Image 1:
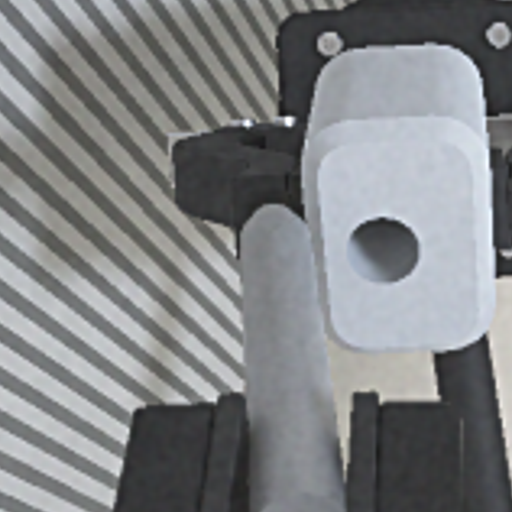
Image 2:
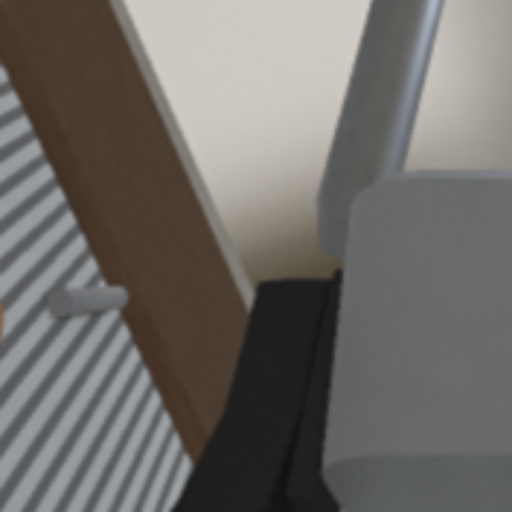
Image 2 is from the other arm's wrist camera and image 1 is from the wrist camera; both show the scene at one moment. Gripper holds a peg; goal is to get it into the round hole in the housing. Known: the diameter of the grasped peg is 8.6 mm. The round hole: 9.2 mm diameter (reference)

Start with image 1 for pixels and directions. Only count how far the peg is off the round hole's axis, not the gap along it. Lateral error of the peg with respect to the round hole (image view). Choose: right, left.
Left
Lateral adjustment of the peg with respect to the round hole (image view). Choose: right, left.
Right
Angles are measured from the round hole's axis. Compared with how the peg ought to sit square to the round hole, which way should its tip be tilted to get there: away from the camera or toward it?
Toward it
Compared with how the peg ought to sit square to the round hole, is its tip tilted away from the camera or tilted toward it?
Away from the camera
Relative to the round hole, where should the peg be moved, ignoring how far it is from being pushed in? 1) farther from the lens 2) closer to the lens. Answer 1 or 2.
1
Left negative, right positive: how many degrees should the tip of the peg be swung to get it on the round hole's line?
7°
